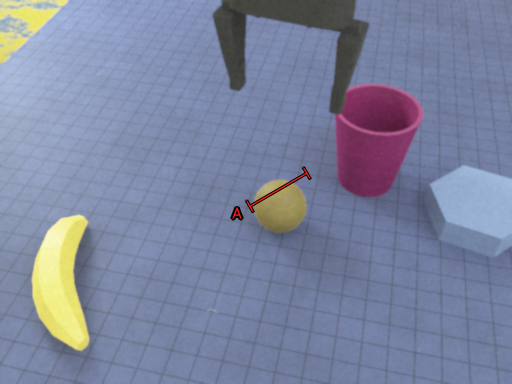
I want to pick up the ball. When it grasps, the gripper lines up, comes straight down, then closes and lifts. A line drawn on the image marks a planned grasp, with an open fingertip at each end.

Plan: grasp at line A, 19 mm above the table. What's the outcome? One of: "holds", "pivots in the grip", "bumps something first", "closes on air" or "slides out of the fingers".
bumps something first
